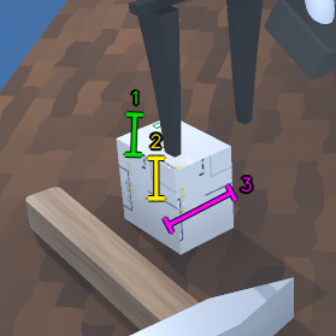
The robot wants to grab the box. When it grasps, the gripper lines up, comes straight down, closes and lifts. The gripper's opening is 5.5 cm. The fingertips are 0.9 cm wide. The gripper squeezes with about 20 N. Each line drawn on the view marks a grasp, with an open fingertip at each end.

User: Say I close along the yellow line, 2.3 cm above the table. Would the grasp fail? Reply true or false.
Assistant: true
